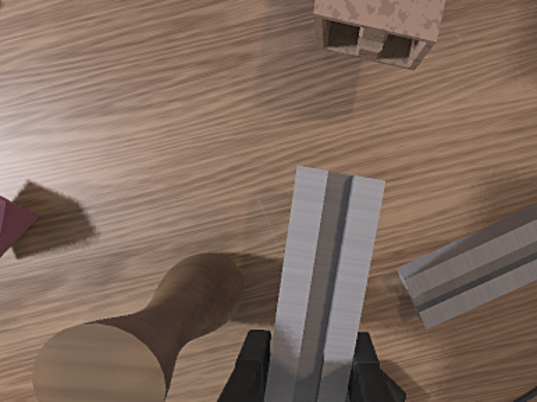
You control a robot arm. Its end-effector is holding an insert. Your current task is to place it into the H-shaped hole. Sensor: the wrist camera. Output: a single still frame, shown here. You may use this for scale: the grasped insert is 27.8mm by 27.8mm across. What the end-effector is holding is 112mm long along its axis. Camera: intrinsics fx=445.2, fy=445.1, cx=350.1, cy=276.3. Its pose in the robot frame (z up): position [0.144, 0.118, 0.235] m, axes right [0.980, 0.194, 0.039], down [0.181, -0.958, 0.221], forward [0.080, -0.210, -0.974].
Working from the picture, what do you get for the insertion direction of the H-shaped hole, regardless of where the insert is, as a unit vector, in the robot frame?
[0.00, 1.00, 0.00]
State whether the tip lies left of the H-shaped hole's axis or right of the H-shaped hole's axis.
left
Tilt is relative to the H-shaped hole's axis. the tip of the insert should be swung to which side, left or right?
right
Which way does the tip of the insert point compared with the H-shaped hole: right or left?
Left
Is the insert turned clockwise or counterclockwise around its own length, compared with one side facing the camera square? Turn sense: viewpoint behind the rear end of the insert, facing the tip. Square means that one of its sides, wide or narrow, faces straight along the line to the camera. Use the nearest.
clockwise
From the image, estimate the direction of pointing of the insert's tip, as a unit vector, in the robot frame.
[-0.03, 1.00, 0.00]
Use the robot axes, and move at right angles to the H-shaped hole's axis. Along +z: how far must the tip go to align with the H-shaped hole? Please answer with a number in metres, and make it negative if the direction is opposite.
0.004
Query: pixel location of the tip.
x=339, y=173
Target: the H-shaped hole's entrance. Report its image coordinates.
x=370, y=45
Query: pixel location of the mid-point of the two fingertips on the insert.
x=308, y=353
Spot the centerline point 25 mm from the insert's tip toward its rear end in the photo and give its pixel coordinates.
x=327, y=245
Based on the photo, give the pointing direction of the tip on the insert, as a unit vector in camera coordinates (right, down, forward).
[0.17, -0.96, -0.22]
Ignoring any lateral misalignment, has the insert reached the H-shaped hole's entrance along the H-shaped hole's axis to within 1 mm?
no
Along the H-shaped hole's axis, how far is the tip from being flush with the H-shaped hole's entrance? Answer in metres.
0.040 m
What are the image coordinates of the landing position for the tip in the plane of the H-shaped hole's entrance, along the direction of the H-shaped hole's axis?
x=362, y=48
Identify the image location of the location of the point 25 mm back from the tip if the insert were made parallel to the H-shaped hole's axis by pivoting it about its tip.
x=325, y=244
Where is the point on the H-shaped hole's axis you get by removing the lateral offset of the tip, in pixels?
x=345, y=174
